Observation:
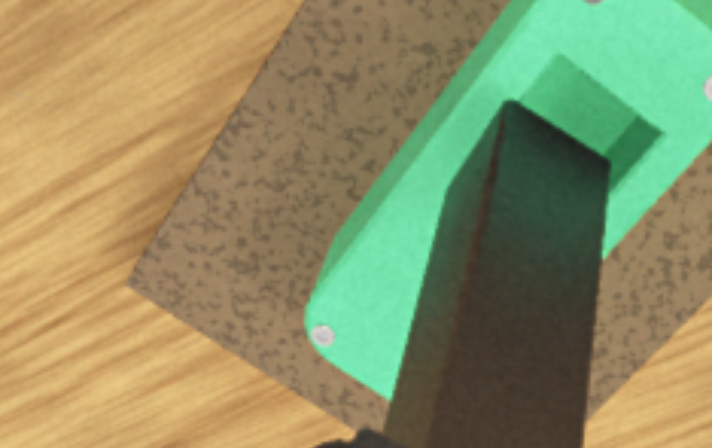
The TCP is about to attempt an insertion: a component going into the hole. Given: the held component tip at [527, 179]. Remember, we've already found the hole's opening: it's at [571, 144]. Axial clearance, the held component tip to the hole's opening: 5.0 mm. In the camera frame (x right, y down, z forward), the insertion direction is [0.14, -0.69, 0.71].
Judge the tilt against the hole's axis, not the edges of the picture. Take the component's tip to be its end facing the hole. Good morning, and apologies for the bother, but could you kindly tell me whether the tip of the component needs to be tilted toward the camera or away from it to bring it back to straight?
Toward
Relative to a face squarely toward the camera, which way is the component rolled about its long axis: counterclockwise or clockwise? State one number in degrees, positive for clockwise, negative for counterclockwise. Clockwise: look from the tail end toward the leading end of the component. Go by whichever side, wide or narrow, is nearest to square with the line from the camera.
22.7
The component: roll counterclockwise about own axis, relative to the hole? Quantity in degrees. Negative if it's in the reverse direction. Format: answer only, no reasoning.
4.1
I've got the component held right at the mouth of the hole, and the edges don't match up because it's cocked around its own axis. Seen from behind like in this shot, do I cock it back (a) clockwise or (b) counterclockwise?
a
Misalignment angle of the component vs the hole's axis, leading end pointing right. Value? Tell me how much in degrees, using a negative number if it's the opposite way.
-1.4
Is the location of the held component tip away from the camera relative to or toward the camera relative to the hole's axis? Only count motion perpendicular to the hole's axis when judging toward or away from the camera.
Away
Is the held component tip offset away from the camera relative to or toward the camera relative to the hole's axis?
Away
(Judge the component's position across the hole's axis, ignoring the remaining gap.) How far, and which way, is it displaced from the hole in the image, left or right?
5.5 mm left
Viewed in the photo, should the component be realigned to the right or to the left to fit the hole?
Right
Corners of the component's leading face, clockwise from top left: [507, 95], [615, 163], [546, 257], [442, 194]
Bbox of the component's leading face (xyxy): [442, 95, 615, 257]
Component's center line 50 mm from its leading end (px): [496, 351]
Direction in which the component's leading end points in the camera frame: [0.11, -0.67, 0.73]
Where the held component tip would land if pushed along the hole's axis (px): [531, 163]
